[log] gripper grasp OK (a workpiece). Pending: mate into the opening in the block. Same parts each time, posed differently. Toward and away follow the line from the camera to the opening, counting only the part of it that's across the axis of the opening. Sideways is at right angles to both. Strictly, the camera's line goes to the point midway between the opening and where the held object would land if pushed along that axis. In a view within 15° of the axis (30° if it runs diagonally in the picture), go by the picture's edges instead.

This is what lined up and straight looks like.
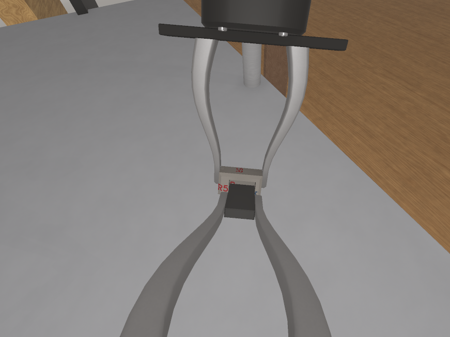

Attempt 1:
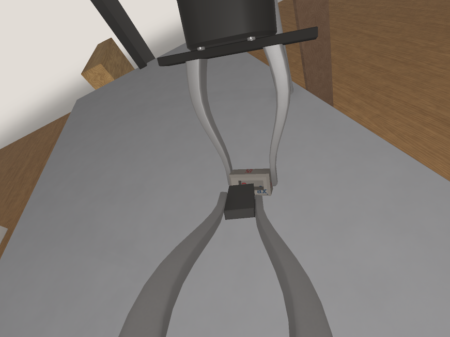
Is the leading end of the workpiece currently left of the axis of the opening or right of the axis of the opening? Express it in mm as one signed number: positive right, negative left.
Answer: -5
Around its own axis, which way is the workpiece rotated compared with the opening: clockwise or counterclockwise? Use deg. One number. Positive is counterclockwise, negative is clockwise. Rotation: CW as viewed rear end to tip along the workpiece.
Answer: 0.2
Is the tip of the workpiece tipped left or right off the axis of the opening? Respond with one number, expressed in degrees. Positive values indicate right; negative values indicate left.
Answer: -12.2
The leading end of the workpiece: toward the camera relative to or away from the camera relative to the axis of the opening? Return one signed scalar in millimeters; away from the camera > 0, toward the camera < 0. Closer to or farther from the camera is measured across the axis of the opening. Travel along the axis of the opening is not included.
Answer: 0
